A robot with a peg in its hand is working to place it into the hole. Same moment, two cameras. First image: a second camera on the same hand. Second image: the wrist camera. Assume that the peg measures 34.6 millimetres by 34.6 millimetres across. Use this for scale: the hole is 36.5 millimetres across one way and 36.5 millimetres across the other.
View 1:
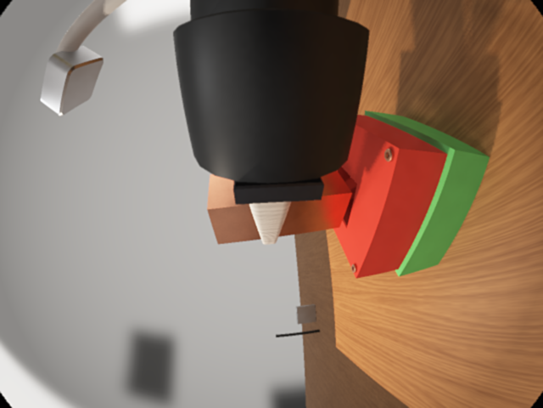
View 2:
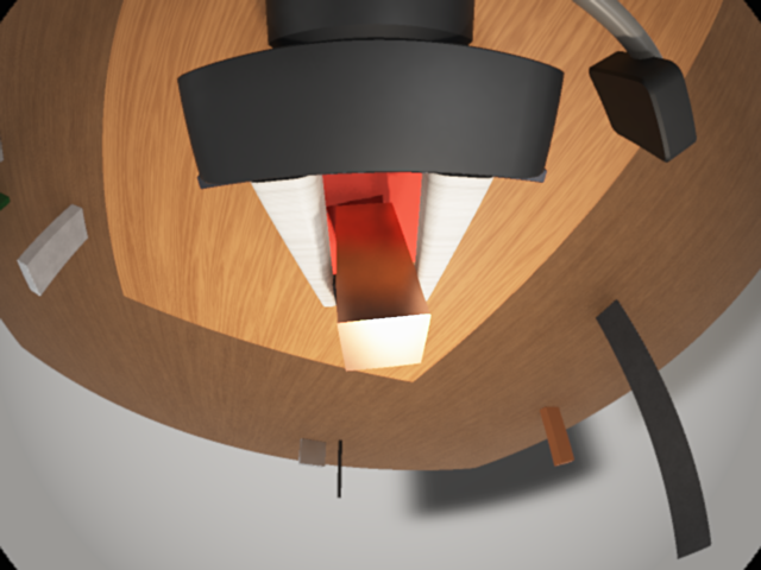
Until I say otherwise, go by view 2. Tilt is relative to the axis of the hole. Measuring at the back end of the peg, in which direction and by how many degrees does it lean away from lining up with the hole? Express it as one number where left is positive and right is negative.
-5°
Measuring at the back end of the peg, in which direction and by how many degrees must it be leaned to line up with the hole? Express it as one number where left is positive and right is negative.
+5°
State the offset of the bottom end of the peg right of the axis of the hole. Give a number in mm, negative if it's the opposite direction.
+3.5
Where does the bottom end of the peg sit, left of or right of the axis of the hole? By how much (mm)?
3.5 mm right
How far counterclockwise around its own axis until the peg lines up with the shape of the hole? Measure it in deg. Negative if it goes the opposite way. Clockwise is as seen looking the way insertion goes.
+11
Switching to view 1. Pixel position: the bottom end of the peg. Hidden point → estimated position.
(336,195)
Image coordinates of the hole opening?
(342,194)
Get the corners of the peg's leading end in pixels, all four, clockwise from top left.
(331,163), (352,192), (339,227), (324,197)
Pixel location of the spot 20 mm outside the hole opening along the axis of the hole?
(318,195)
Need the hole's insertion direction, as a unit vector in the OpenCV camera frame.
[1.00, -0.05, 0.06]
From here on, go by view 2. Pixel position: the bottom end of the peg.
(365,227)
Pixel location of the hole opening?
(359,225)
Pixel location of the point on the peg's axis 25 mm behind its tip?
(368,250)
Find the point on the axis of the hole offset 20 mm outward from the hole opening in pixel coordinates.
(358,242)
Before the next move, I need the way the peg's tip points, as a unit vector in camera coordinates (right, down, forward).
[-0.13, -0.68, 0.72]
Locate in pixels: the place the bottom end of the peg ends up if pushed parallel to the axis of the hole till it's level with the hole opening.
(365,222)
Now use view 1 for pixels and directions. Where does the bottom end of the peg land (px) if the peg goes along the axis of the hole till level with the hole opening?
(344,195)
